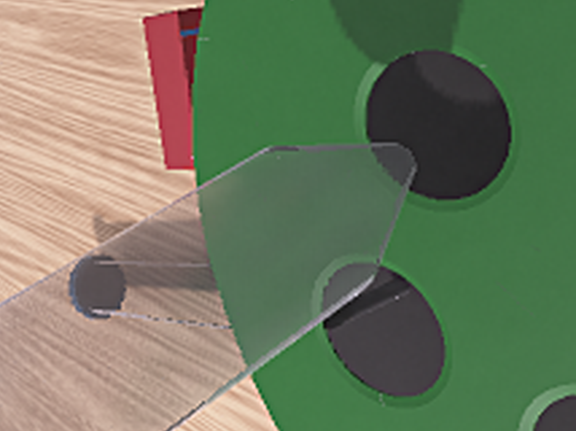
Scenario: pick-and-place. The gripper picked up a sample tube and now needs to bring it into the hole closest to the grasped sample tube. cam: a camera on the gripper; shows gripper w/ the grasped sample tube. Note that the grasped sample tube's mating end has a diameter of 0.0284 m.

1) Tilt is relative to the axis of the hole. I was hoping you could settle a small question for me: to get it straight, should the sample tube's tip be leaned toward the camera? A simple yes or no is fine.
No
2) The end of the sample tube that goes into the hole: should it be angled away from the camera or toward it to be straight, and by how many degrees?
Away from the camera, 8°
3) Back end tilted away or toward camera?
away
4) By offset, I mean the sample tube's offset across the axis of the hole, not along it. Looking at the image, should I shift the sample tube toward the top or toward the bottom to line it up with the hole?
Shift it toward the top of the image.
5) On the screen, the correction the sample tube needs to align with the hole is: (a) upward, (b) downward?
(a) upward
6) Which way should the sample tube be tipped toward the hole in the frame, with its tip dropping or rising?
dropping
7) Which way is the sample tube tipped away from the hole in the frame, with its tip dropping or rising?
rising
